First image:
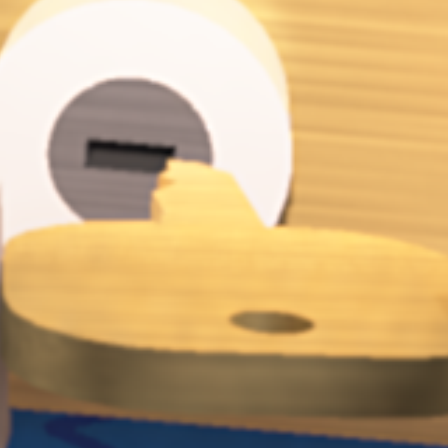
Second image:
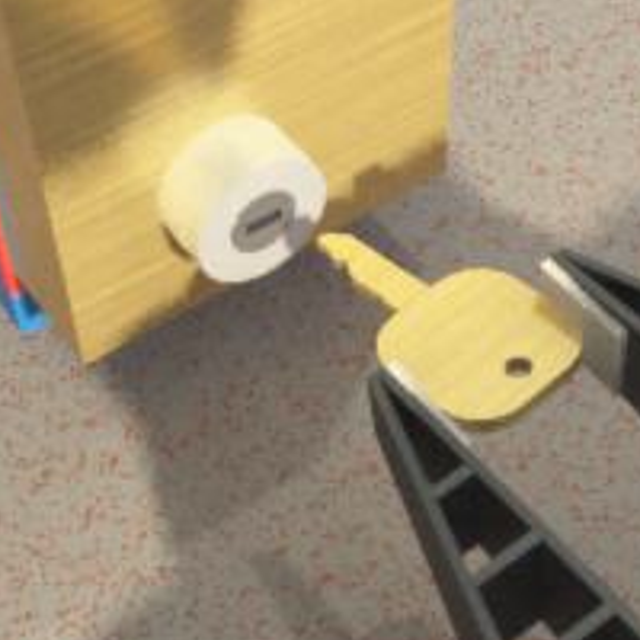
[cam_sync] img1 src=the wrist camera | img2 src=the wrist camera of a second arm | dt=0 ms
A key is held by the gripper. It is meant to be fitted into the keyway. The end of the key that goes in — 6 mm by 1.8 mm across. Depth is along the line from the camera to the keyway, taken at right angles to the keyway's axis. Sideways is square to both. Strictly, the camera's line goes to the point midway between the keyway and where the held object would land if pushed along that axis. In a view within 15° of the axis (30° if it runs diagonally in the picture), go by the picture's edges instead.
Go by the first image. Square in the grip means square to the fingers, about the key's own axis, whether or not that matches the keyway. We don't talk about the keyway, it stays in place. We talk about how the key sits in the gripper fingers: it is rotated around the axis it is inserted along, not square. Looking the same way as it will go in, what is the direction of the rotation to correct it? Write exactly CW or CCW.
CCW
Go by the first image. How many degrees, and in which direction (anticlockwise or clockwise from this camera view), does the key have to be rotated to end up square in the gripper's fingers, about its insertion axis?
4°, anticlockwise
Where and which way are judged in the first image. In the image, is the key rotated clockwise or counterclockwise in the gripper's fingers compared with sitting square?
clockwise
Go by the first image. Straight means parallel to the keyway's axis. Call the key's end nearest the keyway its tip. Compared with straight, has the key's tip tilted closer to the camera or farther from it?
Farther from the camera.
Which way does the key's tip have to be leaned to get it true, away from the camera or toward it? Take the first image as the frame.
Toward
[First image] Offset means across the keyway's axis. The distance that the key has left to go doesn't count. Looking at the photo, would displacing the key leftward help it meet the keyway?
Yes
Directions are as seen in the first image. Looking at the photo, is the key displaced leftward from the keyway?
No
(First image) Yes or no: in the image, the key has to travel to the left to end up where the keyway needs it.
Yes
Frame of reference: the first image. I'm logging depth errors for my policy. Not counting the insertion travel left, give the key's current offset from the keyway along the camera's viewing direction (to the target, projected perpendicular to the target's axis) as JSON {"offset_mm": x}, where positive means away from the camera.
{"offset_mm": -3}
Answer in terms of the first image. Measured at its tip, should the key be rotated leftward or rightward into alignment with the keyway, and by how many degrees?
Rightward, 7°
